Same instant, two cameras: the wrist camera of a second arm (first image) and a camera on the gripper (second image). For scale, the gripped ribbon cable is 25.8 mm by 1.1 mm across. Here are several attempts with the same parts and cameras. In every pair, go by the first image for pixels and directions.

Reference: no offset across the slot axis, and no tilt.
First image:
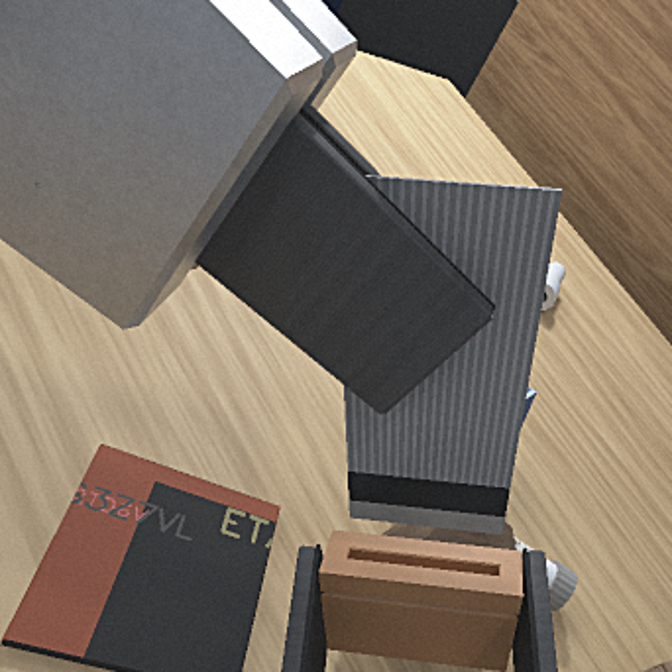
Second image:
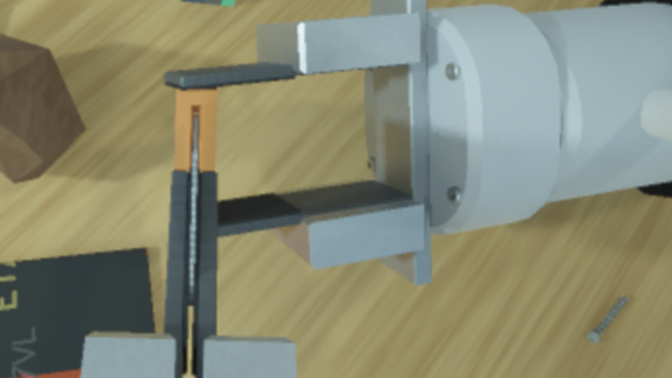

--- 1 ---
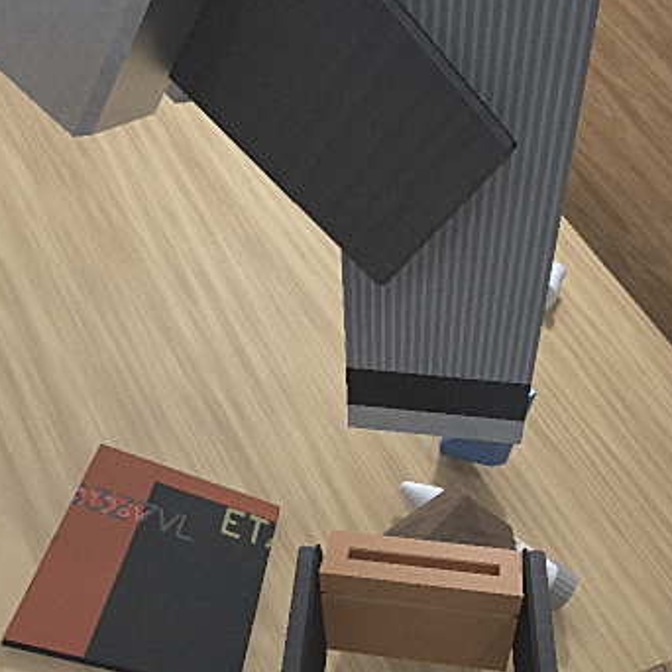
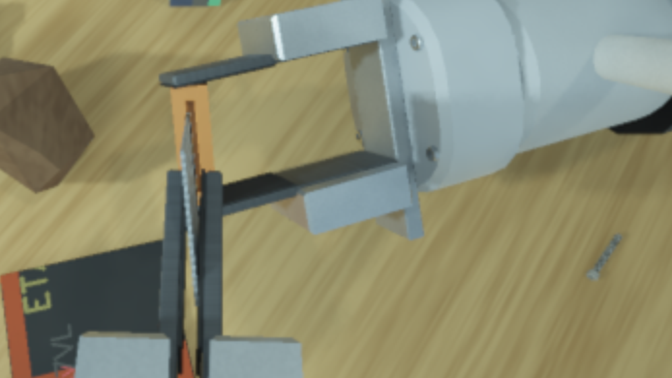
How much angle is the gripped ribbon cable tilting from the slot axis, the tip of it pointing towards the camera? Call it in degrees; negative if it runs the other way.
0
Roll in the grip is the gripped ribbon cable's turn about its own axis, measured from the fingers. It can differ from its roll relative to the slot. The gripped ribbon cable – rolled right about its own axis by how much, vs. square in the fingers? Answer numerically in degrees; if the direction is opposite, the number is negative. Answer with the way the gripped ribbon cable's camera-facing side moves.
7
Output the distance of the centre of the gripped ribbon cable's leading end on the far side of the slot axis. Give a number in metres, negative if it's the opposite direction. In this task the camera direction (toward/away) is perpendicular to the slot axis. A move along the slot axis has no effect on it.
0.0001

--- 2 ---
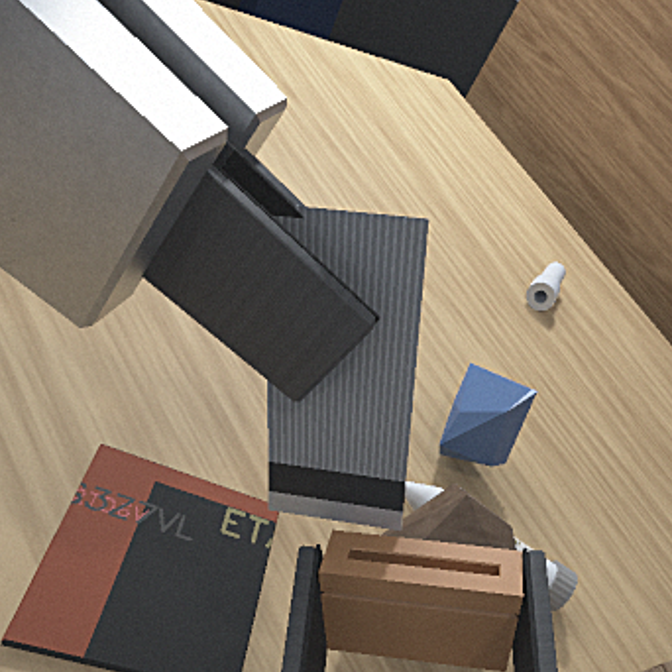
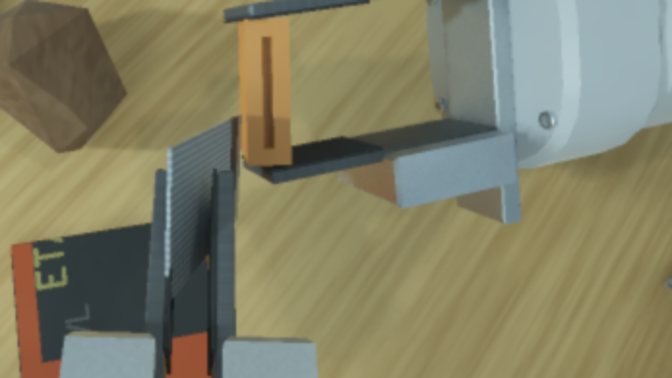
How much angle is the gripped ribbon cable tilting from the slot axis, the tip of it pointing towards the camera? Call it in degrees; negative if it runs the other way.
15
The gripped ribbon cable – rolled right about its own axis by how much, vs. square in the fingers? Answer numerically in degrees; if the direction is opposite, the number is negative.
0
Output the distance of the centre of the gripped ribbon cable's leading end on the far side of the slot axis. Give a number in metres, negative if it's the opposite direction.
0.0108

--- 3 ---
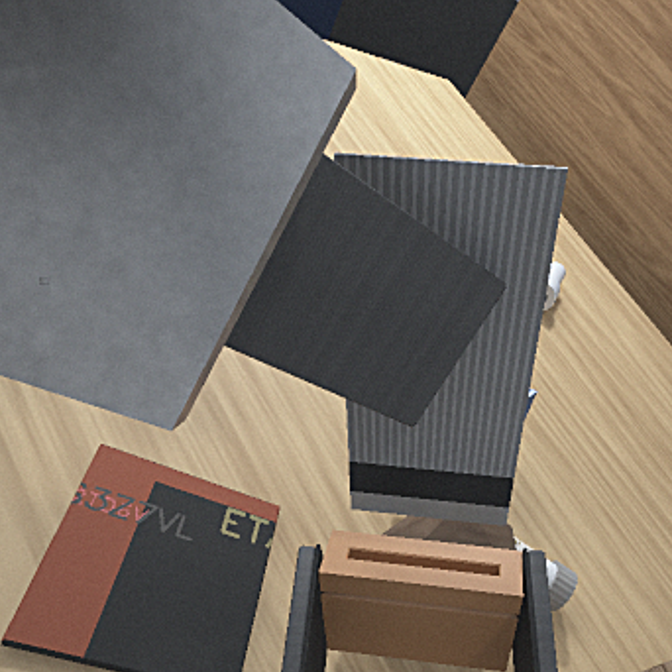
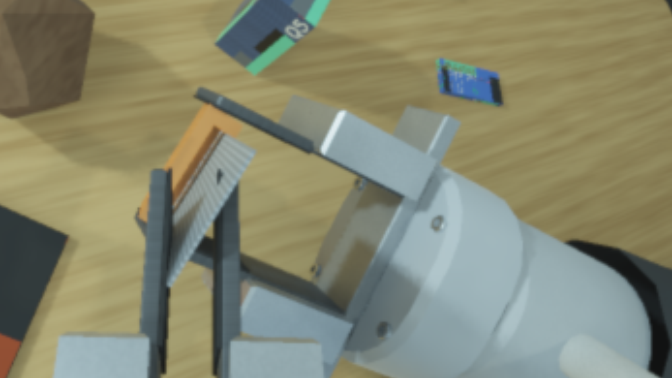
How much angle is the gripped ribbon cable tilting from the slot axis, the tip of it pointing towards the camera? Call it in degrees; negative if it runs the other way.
0
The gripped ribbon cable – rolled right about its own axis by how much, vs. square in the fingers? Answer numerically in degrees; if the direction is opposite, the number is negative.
-31
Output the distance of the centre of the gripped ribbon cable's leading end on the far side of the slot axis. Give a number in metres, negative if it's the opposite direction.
-0.0002
